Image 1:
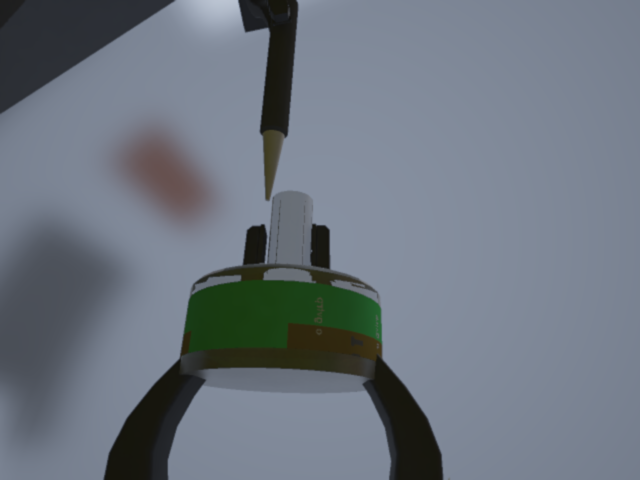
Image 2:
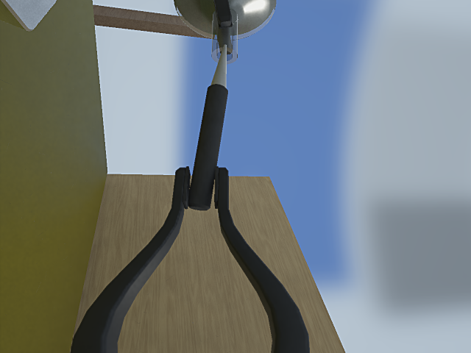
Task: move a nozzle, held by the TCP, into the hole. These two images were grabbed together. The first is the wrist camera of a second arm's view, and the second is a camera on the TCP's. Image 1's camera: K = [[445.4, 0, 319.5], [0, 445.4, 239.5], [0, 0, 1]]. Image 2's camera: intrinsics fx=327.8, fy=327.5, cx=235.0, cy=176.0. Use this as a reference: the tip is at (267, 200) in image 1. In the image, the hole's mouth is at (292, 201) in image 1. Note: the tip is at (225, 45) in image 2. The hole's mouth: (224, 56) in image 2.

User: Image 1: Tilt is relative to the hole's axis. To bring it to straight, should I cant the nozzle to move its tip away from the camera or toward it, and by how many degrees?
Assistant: Tip toward the camera, 8°
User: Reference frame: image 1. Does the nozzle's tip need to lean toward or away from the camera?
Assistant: It needs to lean toward the camera.
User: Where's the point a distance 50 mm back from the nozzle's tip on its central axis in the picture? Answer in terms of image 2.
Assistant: (207, 152)
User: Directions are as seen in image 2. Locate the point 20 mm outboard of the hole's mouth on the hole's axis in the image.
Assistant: (224, 94)
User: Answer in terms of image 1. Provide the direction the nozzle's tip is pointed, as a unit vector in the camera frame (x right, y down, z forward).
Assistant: [-0.05, 0.96, -0.29]
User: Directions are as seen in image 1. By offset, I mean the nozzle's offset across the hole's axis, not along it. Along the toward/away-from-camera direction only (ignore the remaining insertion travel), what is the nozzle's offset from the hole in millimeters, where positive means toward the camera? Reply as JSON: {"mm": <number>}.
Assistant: {"mm": -1.5}
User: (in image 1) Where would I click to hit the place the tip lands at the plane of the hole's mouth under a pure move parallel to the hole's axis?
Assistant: (267, 201)
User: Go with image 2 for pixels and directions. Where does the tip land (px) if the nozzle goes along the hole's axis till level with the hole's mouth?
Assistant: (225, 44)
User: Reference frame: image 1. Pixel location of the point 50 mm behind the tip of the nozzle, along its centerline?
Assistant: (280, 58)
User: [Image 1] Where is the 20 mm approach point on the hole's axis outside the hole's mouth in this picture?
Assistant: (296, 144)
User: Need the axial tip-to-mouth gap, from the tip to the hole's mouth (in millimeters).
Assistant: 0.4 mm
